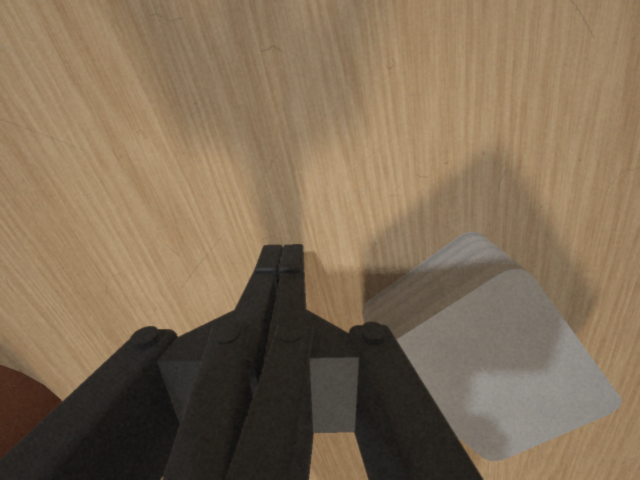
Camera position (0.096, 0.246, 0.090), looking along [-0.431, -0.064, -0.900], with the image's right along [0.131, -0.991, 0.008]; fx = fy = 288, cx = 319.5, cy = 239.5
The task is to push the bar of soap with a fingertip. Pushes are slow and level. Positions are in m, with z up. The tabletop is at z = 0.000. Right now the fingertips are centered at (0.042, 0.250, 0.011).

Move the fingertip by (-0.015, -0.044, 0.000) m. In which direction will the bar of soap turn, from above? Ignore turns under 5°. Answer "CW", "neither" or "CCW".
neither

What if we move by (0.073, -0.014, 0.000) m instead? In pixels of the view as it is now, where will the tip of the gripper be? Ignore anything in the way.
(375, 8)
